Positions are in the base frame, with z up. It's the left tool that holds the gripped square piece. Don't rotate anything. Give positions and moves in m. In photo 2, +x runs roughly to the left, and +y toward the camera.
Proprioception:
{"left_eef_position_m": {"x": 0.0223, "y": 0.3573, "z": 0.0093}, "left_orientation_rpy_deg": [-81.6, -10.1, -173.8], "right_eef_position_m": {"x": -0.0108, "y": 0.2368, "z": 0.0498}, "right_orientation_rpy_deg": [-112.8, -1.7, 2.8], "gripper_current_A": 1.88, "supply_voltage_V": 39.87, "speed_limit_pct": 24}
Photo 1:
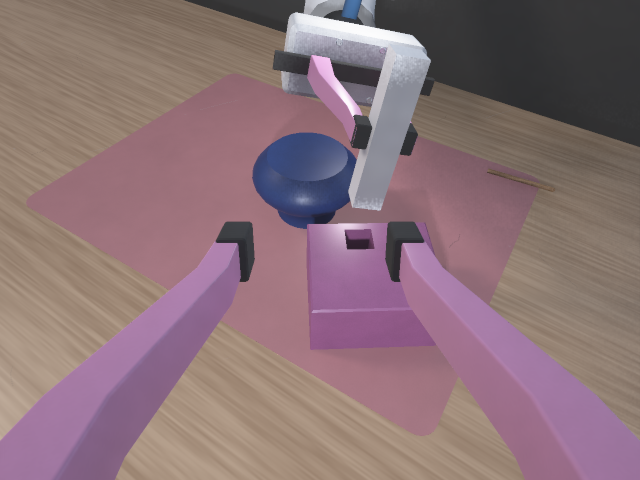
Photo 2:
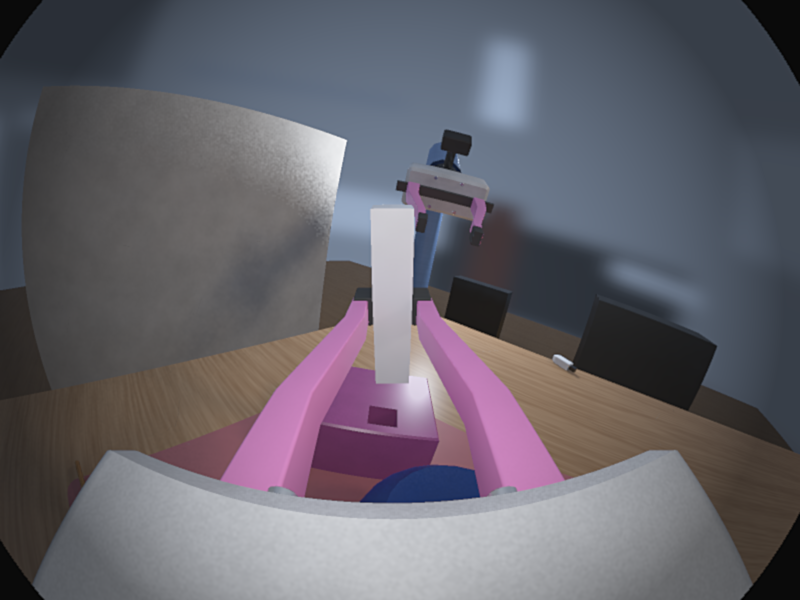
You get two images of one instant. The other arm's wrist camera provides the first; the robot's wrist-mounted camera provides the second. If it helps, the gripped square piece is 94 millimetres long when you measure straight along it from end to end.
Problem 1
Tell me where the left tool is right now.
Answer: {"x": 0.0223, "y": 0.3573, "z": 0.0093}
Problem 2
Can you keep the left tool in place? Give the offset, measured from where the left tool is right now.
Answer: {"x": 0.0000, "y": 0.0000, "z": 0.0000}
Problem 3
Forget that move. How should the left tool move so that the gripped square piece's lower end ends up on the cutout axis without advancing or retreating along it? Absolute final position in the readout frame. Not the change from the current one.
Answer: {"x": 0.0224, "y": 0.3558, "z": 0.0093}
